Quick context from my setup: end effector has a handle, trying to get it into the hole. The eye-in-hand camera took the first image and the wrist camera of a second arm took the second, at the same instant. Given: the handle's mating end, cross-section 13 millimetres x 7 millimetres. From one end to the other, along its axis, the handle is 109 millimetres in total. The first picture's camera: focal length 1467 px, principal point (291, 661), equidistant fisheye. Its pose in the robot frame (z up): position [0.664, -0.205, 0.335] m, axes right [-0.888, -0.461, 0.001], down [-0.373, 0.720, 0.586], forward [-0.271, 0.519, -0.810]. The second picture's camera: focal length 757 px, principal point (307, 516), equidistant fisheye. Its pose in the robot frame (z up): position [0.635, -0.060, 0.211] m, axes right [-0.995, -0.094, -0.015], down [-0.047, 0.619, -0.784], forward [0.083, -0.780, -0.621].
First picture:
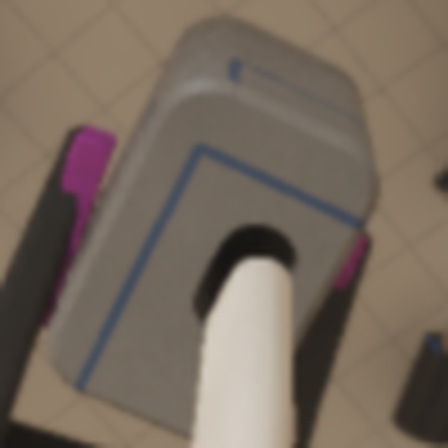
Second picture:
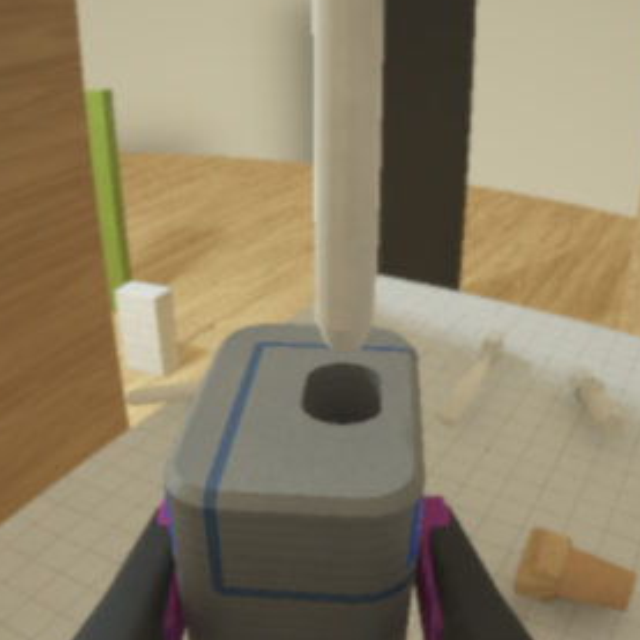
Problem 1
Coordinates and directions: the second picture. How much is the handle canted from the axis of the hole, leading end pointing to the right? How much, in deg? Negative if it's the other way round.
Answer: 0
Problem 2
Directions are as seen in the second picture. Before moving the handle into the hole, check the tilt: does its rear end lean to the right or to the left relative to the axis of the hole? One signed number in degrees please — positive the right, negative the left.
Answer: 0
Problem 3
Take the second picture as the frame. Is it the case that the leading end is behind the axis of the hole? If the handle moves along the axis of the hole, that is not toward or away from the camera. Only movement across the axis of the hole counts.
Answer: yes
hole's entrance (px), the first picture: (245, 282)
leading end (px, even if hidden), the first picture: (249, 295)
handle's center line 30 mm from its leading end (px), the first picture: (243, 406)
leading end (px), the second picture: (345, 338)
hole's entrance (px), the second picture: (343, 391)
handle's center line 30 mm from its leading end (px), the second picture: (348, 94)
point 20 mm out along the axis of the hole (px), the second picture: (346, 240)
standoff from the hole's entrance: 7 mm
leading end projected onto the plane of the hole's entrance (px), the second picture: (344, 387)
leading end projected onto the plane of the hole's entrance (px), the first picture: (250, 275)
